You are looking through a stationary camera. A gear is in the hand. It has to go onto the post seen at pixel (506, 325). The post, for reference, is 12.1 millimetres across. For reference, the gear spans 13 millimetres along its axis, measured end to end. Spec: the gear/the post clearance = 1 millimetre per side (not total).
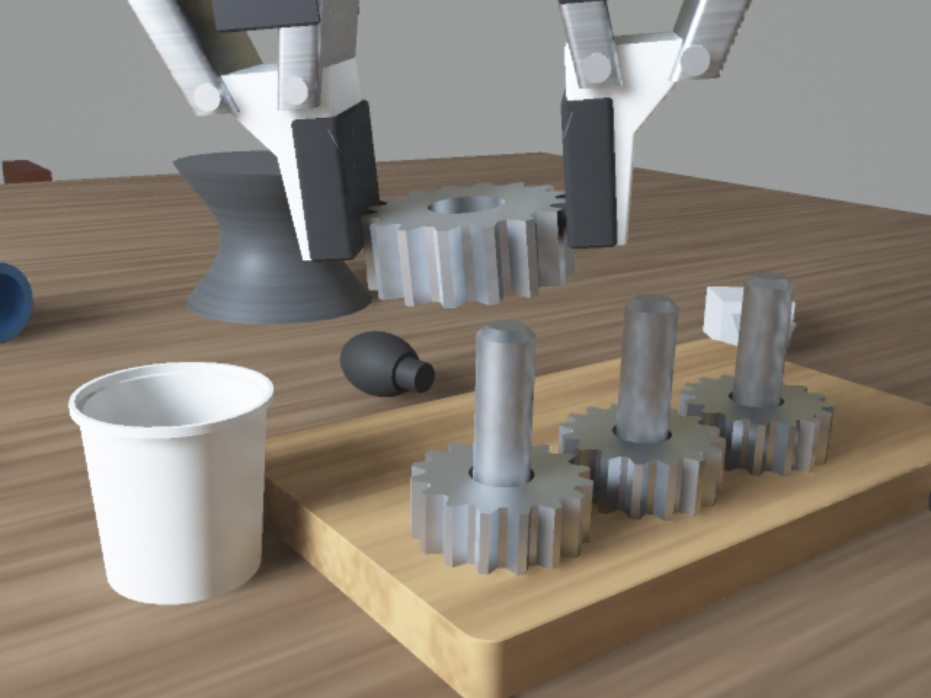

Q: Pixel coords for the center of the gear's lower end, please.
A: (472, 274)
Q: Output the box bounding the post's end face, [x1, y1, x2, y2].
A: [486, 319, 526, 330]
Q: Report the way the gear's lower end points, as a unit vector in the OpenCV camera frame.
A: [0.08, 0.93, 0.35]
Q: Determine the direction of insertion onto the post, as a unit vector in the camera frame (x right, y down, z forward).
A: [-0.02, 0.95, 0.30]
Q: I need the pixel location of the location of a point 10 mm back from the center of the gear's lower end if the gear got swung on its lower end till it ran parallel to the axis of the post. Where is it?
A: (473, 221)
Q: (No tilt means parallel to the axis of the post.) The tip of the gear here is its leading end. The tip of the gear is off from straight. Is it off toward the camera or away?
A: away
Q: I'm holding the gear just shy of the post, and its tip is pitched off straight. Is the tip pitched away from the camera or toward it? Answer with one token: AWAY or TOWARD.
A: AWAY
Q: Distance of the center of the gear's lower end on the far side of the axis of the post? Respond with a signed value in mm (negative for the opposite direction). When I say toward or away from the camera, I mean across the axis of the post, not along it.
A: -13.1
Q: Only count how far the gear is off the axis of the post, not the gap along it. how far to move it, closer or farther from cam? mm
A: farther, 13.1 mm
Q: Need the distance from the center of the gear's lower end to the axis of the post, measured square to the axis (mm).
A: 14.8 mm
